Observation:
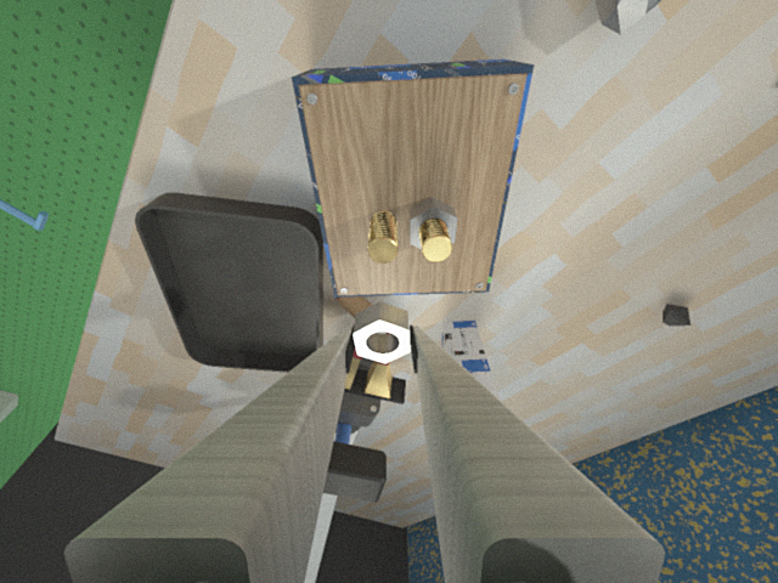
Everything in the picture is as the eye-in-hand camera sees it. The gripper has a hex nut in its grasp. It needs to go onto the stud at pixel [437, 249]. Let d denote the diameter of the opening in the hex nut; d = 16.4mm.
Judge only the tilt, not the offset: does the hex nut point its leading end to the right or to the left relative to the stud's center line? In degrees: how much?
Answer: 0°

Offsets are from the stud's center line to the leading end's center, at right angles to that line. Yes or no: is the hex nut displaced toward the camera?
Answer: No

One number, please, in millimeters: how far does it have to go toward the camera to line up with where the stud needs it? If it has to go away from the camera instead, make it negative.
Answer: +25 mm

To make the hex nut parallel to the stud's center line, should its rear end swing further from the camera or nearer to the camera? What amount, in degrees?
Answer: 0°

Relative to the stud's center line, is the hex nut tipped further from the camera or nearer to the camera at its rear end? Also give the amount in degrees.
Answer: 0°

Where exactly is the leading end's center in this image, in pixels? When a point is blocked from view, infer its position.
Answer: [383, 322]

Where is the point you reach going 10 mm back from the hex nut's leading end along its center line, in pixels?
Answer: [382, 337]

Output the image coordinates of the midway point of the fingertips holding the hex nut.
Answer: [382, 333]

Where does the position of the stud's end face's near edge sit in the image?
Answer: [437, 237]

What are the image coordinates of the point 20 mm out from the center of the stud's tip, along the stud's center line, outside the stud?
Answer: [442, 272]

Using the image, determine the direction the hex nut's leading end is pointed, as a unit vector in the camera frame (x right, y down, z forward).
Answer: [0.00, -0.63, 0.78]

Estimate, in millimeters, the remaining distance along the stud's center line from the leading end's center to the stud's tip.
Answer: 24 mm

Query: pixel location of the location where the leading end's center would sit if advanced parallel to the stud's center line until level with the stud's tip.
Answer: [383, 292]
